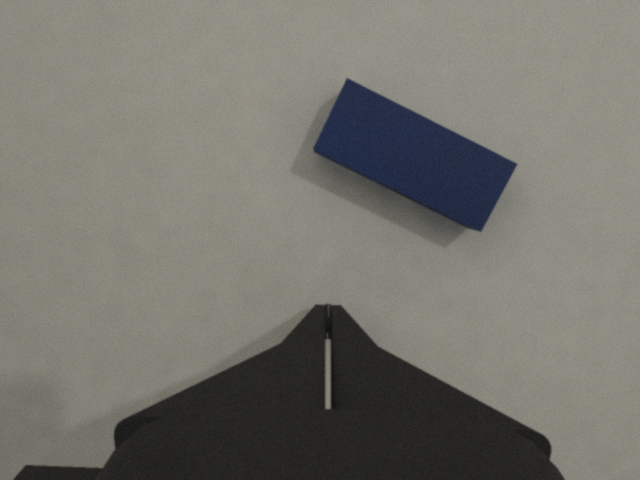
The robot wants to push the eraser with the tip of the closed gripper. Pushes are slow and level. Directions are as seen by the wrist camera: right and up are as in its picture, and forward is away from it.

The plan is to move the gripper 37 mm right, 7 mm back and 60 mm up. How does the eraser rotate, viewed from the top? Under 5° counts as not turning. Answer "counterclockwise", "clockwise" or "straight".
counterclockwise

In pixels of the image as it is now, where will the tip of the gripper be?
(453, 112)

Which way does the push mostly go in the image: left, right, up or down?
up

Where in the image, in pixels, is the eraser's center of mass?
(411, 157)

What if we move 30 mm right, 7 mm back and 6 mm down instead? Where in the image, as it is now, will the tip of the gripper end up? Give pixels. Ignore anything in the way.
(426, 333)

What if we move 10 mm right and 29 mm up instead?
(359, 219)
